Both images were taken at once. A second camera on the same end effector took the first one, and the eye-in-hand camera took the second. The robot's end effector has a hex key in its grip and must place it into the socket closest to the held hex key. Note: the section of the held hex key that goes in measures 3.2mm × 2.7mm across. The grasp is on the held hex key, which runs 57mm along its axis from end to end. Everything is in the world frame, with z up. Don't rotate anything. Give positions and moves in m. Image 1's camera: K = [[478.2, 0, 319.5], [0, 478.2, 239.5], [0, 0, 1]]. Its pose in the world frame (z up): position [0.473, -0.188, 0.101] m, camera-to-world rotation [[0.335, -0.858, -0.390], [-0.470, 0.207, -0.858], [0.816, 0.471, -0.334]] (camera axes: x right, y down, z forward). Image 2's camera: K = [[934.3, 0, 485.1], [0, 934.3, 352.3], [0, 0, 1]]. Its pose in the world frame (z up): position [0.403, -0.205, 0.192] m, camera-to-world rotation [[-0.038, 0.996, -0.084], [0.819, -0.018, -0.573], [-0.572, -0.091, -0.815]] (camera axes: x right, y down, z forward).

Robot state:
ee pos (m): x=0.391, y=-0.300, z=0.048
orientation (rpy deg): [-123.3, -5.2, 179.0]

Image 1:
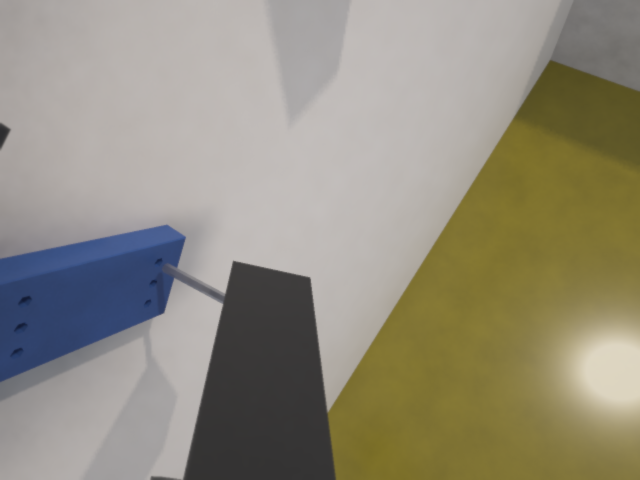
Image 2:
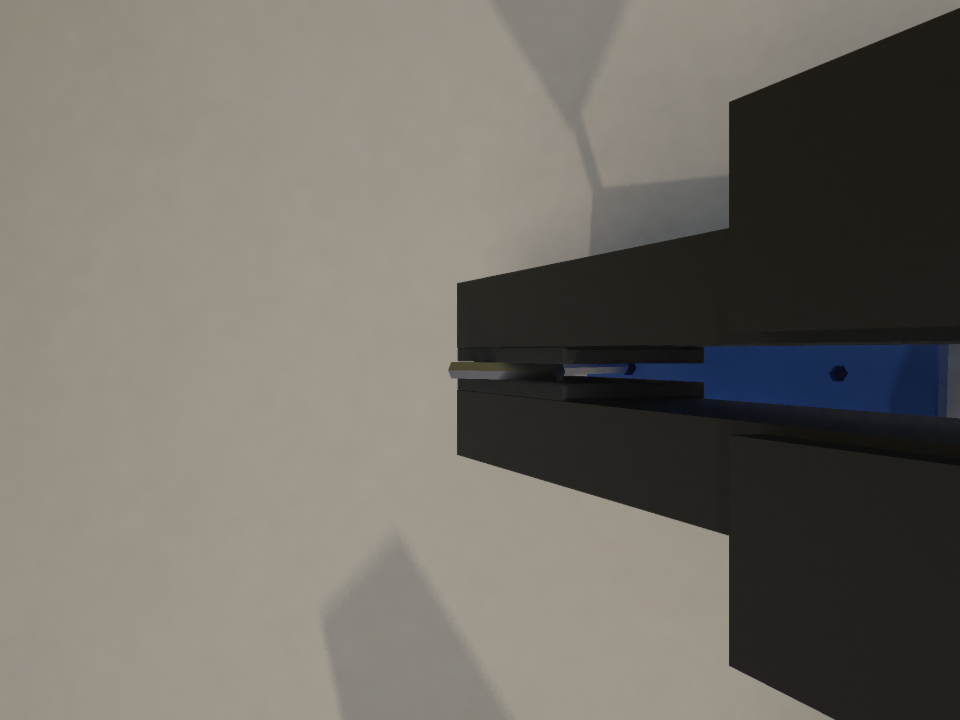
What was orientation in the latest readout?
[-123.3, -5.2, 179.0]

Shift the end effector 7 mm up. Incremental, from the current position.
x=0.000, y=0.000, z=0.007
